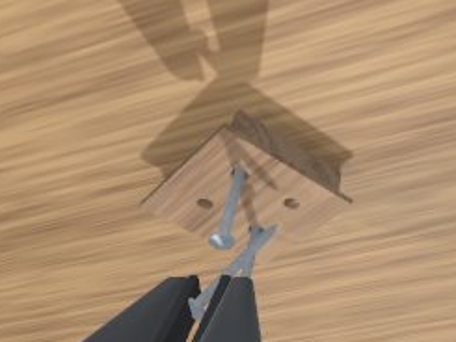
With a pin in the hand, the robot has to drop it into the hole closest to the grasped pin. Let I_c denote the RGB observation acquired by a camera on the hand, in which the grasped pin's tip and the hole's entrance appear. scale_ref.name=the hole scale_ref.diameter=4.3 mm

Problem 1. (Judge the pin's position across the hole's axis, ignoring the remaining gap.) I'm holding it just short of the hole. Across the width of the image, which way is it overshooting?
To the left.
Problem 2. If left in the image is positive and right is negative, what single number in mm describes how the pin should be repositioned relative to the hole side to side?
-2.7 mm
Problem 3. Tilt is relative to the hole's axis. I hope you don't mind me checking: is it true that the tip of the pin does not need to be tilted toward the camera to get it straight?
No
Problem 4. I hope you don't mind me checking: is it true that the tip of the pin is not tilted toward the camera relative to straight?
Yes
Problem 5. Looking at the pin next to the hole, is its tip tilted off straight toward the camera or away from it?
Its tip is tilted off away from the camera.
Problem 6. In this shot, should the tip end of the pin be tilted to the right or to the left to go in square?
It should be tilted to the left.
